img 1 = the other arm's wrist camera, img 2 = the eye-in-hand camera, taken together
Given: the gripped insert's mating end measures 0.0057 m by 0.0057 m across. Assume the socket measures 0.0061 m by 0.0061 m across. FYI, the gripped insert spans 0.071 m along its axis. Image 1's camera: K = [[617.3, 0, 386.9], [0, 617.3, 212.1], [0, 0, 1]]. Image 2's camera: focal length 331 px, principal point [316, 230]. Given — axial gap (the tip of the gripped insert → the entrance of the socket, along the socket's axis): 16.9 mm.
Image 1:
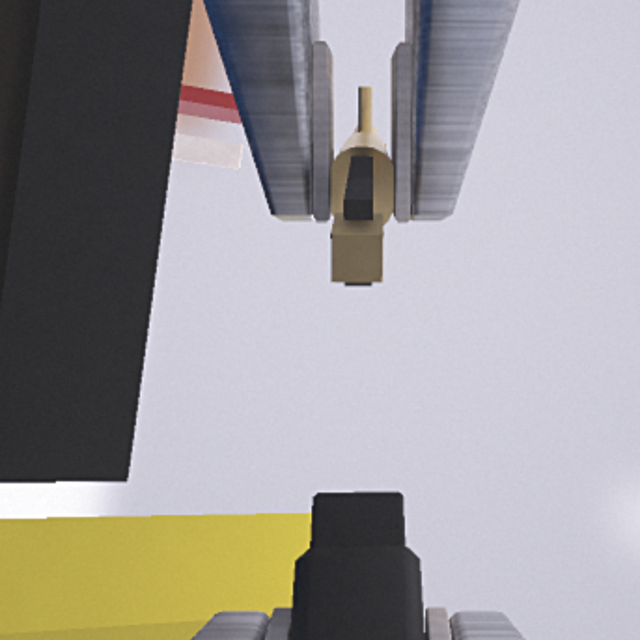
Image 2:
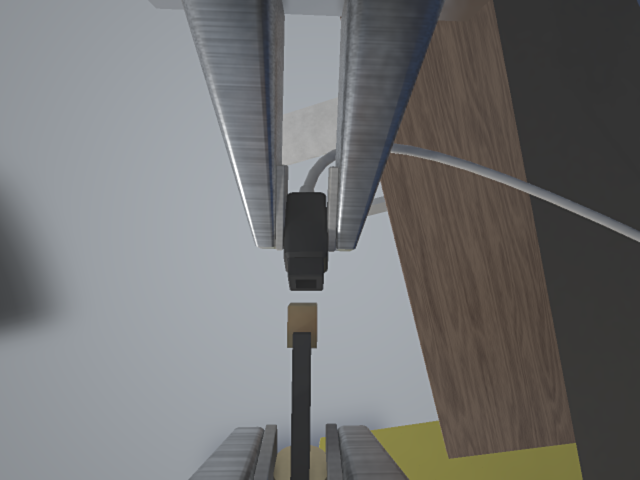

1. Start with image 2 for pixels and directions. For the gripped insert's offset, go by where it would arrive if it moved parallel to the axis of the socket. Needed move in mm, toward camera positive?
-26 mm
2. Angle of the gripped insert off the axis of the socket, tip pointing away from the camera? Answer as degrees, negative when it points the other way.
-29
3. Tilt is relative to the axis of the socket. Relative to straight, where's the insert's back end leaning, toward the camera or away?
It's leaning away from the camera.
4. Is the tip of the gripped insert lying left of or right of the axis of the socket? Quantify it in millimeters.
left, 1 mm
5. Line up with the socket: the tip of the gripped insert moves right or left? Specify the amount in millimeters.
right, 1 mm
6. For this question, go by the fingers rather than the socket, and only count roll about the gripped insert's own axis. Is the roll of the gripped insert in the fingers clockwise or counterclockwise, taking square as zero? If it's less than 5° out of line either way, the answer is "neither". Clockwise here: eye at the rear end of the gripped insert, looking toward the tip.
neither
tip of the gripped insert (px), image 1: [357, 259]
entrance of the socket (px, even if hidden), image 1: [358, 507]
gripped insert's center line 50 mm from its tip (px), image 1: [364, 163]
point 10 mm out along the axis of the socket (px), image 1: [358, 426]
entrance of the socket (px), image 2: [306, 284]
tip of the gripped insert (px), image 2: [303, 304]
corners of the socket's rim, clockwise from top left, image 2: [295, 279], [316, 279], [316, 288], [296, 288]
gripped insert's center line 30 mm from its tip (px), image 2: [301, 464]
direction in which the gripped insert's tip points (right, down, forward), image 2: [0.01, -0.99, 0.11]
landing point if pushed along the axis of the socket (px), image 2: [303, 234]
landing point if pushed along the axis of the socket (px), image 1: [356, 403]
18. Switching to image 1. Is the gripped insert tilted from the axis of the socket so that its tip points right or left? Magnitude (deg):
left, 1°
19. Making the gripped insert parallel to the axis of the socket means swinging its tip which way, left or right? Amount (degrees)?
right, 1°
